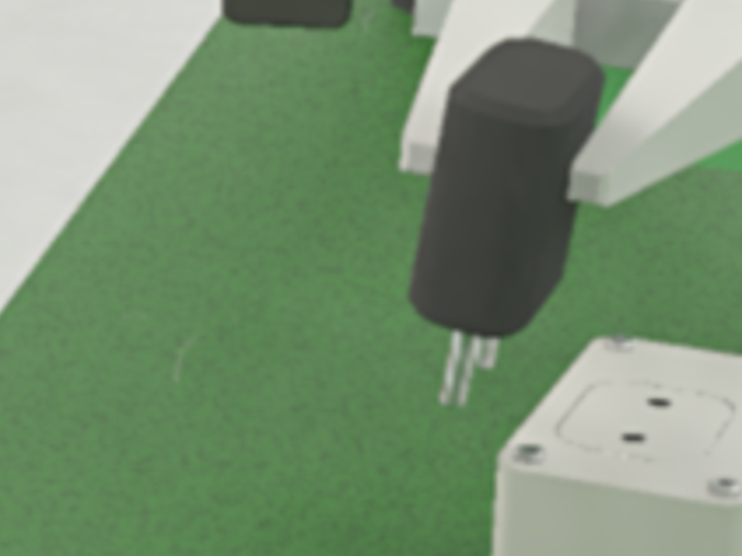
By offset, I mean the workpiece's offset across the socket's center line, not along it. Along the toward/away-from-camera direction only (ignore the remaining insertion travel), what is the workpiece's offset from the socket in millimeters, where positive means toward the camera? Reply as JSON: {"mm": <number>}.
{"mm": 9.2}
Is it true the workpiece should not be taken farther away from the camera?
No
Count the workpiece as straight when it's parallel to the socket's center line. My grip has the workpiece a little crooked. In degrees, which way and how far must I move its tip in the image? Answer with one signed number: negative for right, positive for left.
-8°
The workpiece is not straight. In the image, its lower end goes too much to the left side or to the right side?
left
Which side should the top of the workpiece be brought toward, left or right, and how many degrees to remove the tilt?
Left, 8°
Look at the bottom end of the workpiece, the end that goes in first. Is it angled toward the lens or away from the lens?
away
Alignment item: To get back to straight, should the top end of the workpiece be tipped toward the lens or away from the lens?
The top end should be tipped 4° away from the lens.
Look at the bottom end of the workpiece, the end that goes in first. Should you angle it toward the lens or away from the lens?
toward
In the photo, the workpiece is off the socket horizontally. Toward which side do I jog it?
The right side
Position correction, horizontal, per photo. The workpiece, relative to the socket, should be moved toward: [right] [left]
Right
